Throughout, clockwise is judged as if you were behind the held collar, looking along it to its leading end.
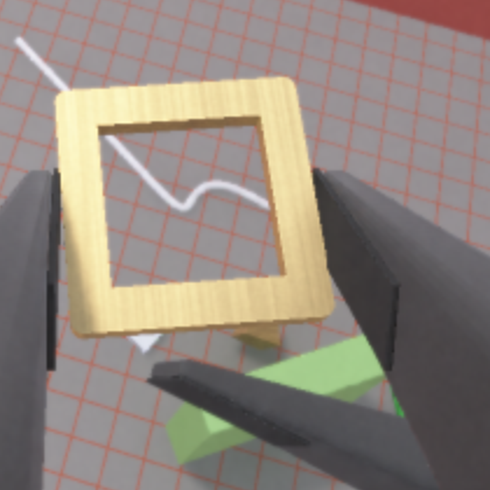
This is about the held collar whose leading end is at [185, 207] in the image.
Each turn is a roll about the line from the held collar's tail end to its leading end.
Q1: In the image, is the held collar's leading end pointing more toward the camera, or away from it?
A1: Away

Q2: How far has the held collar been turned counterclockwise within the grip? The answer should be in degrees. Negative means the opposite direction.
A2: 4
